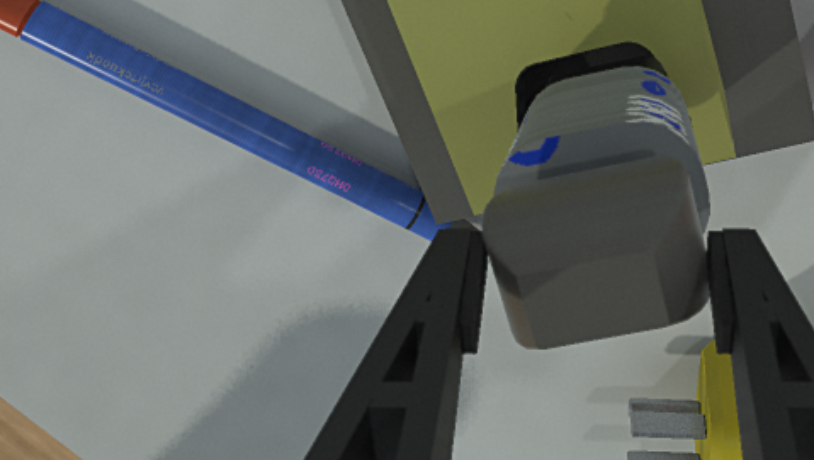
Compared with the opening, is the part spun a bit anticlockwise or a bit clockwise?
clockwise
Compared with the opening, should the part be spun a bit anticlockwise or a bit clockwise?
anticlockwise
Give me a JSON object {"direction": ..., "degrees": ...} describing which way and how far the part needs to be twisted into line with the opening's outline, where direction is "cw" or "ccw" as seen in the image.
{"direction": "ccw", "degrees": 2}
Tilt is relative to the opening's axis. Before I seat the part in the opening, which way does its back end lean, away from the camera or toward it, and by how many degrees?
Toward the camera, by 10 degrees.
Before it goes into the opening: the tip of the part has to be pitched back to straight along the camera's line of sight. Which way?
Toward the lens
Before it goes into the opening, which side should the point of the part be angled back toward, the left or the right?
It should be angled back toward the left.
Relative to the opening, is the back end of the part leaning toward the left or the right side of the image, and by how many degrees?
Toward the left side, 2 degrees
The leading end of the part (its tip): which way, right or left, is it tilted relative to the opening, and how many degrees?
Right, 2°
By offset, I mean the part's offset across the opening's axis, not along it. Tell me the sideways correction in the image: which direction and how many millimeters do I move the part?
Left, 3.0 mm
